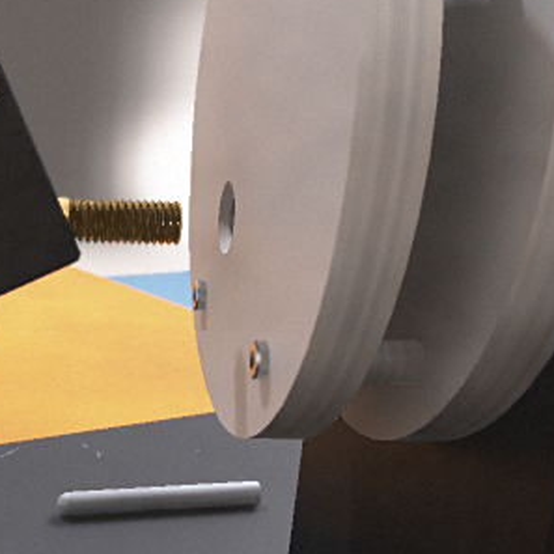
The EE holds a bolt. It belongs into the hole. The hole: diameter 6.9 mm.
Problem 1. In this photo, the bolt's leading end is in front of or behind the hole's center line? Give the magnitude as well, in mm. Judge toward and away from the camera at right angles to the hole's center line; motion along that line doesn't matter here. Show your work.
Leading end at [179, 222], hole at [226, 217]
Gap along the axis ≈ 7.2 mm
Pushed straight in, it lands at [234, 223]
Its miss has a component of 8.5 px toward the viewer
Scale that way ≈ 1.73 px/mm
Offset = 8.5 / 1.73 = 4.9 mm
Answer: in front, 4.9 mm
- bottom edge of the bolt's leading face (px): [177, 245]
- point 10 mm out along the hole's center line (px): [152, 216]
